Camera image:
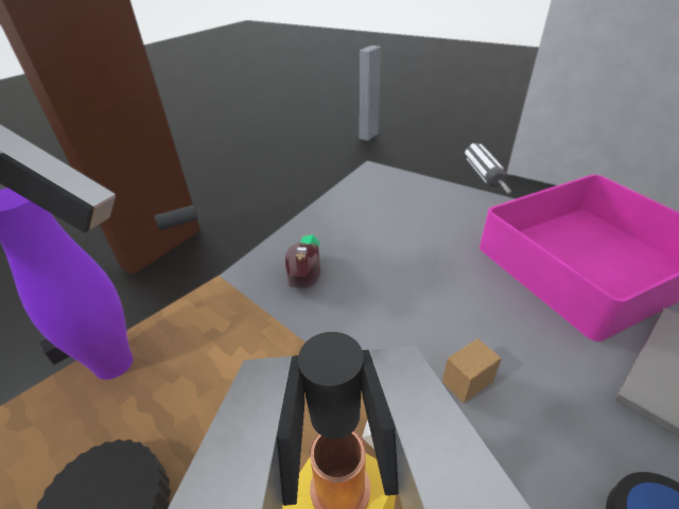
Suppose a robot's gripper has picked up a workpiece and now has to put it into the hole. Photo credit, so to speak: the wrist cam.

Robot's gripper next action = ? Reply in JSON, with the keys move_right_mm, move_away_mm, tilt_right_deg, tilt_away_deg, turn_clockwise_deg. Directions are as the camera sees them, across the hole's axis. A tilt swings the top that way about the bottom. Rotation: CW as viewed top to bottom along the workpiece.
{"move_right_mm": -0.1, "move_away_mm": 0.0, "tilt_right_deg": 0, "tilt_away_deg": 0, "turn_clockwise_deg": 0}
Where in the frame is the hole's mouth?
(337, 452)
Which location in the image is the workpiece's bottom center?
(335, 414)
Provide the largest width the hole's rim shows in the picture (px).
48
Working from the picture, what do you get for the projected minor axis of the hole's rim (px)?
47
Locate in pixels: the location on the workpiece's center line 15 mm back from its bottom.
(332, 383)
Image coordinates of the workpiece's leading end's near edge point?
(336, 439)
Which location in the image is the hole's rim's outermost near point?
(339, 477)
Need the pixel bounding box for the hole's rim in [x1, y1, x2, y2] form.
[313, 429, 361, 477]
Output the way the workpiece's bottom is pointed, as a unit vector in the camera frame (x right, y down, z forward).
[0.03, 0.78, 0.63]
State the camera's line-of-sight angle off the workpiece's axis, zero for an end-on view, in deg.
29.6
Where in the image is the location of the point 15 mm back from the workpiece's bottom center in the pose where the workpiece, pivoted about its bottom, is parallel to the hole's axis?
(332, 383)
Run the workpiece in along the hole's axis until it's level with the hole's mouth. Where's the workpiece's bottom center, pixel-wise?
(337, 452)
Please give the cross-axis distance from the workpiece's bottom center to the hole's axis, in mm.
0
